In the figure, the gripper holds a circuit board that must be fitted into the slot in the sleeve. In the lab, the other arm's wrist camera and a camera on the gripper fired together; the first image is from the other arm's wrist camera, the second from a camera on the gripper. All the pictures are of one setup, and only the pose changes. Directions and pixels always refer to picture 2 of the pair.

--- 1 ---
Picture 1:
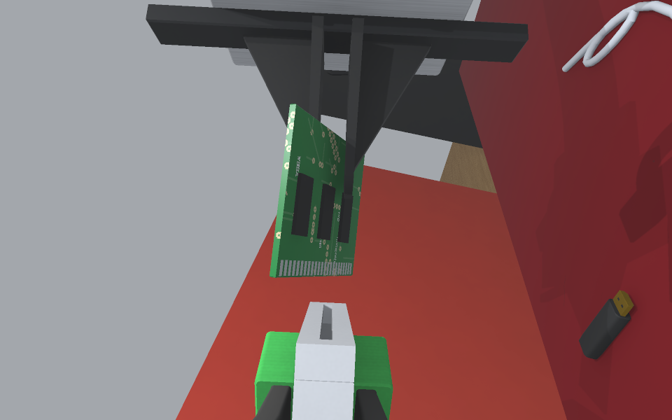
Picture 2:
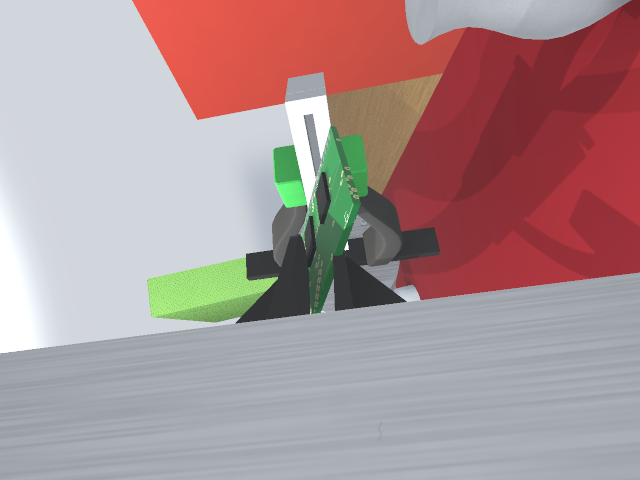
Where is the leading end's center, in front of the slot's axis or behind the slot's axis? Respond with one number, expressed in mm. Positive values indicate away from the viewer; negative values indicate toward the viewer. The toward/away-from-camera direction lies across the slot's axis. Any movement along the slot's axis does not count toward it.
-2

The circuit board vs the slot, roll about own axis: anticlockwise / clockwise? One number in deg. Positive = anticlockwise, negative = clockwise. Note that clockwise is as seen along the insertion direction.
-24

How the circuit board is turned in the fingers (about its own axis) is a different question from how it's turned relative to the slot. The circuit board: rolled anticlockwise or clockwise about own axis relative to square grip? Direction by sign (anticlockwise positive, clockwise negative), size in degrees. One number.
-23

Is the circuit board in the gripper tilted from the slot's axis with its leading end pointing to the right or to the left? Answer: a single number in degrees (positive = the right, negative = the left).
-3

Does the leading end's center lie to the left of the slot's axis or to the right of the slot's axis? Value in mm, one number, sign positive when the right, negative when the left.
-3

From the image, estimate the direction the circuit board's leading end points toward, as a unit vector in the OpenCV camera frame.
[-0.08, -0.61, 0.79]

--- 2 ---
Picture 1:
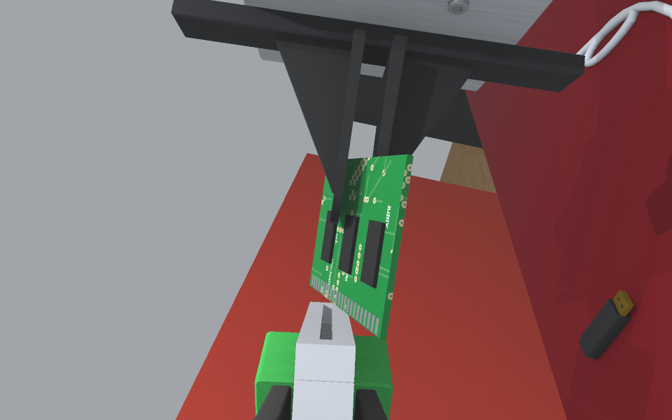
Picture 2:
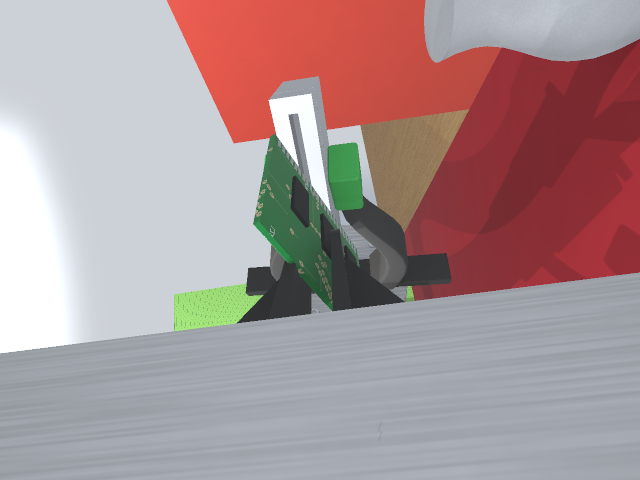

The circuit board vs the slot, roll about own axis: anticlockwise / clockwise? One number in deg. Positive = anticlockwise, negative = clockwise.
21

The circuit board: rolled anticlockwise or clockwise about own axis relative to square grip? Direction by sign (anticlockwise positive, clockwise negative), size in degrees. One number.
21

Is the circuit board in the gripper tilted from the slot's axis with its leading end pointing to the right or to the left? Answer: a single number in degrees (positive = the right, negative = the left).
-7

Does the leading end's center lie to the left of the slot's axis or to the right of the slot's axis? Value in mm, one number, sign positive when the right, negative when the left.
3

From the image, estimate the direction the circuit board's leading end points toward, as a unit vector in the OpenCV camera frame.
[-0.03, -0.63, 0.77]

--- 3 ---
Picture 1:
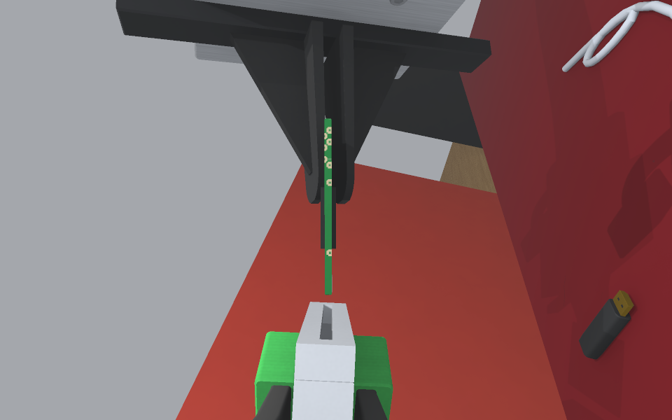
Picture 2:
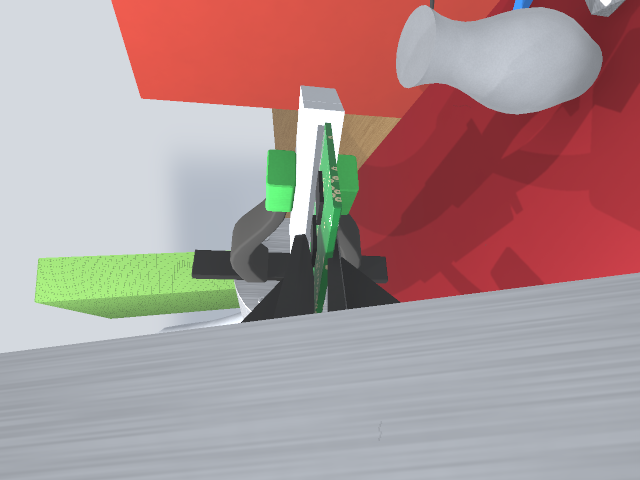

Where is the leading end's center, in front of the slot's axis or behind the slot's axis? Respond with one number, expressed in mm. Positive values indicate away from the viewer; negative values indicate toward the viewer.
-5

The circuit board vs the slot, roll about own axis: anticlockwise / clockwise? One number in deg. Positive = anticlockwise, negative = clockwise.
0

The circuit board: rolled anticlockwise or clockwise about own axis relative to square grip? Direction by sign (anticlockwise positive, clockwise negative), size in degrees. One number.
-16

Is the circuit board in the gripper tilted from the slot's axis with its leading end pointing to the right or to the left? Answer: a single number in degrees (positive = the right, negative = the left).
3

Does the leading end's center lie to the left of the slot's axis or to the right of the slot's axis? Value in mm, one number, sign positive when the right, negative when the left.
1

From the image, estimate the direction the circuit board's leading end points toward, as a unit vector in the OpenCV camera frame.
[-0.03, -0.63, 0.77]
